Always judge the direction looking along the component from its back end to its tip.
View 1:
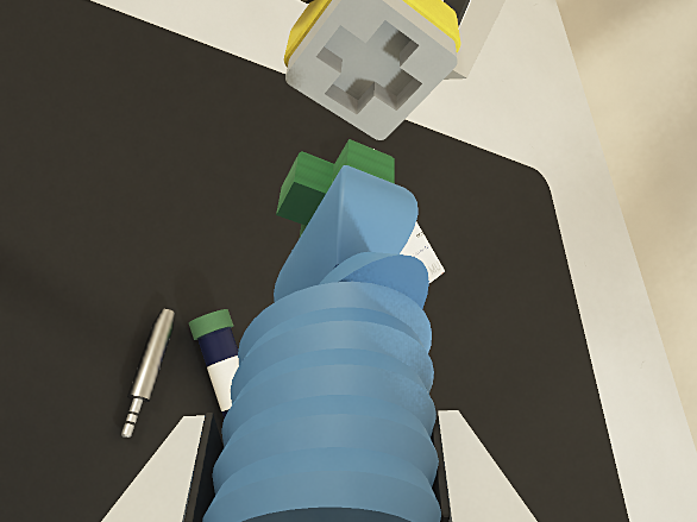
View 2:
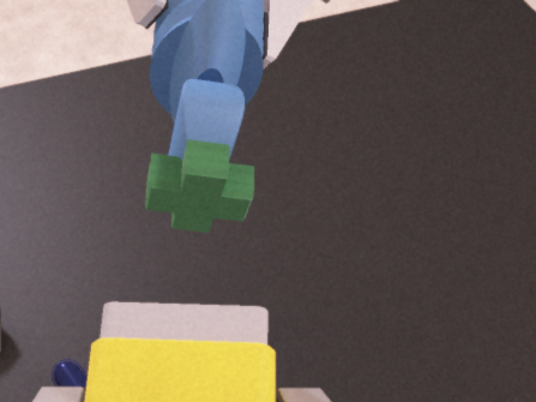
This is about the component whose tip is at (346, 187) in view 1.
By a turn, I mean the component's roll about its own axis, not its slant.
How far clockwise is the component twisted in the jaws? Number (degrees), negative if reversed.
+26
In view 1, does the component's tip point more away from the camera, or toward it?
Away
